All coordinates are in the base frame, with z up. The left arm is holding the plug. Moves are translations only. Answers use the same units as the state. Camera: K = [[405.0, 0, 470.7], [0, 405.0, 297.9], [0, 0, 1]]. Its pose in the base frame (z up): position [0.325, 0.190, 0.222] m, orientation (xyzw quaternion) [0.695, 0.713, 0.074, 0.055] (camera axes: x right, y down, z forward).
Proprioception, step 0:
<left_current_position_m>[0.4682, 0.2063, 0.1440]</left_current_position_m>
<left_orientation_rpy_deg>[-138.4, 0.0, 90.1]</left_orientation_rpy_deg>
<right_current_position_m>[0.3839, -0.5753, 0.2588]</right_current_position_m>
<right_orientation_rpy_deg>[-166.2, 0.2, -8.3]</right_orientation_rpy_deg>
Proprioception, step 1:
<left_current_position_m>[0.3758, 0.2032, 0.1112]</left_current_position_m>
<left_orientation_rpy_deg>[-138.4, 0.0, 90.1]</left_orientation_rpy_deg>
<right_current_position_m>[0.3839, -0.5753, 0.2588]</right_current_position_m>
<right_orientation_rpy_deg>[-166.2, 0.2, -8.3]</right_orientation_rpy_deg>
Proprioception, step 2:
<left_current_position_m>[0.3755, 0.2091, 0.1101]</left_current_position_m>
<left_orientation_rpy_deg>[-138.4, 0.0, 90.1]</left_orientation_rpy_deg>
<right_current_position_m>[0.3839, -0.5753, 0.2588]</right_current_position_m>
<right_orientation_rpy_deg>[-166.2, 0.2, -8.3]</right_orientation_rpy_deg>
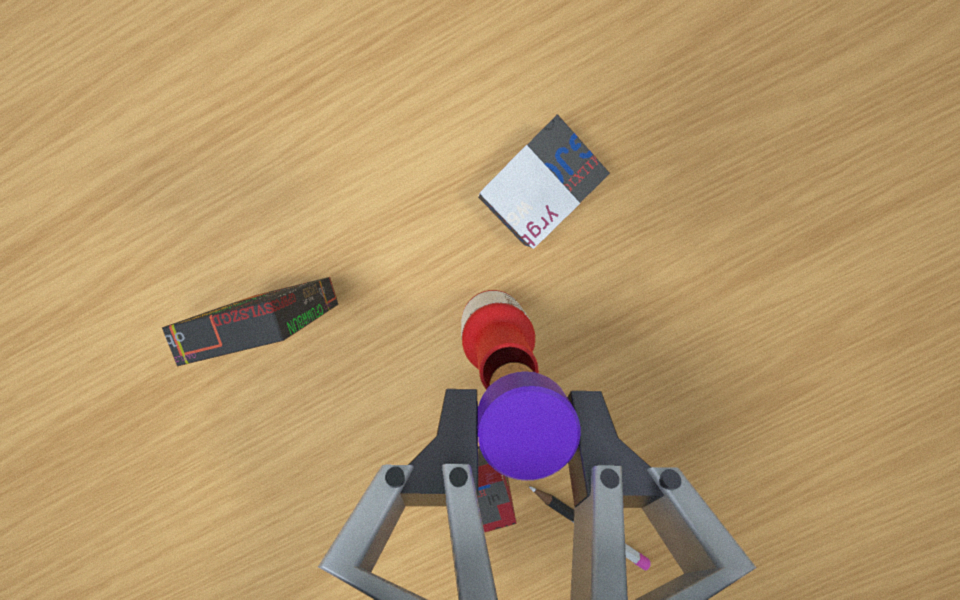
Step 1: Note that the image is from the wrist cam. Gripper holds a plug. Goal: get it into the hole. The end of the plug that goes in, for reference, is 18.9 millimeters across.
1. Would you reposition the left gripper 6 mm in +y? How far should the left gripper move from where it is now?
[0.0000, 0.0060, 0.0000]
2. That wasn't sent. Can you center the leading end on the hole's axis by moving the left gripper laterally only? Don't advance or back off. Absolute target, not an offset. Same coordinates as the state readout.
[0.3756, 0.2091, 0.1101]
